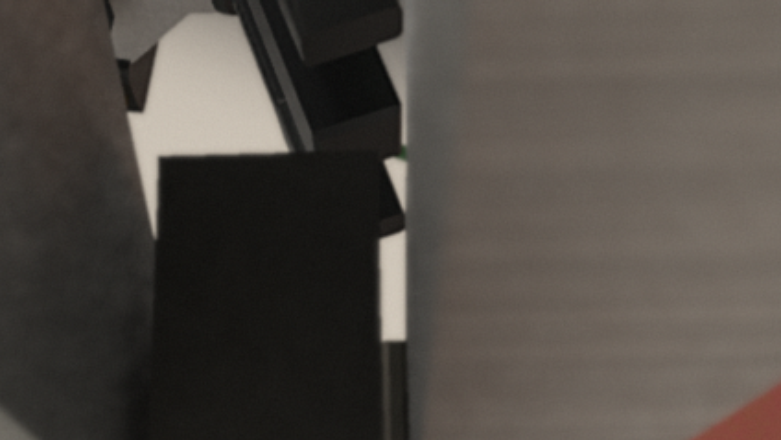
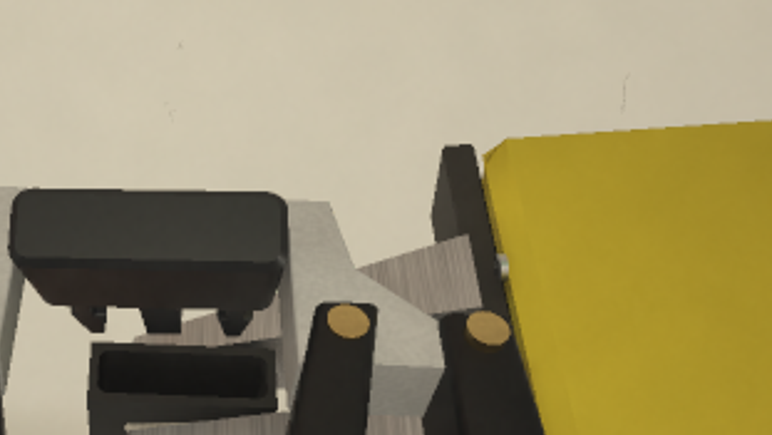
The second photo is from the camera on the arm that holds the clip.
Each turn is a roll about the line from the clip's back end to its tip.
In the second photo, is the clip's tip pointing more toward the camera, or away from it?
Away
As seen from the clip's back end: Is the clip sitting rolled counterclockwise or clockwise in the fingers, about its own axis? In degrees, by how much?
Counterclockwise, 1°
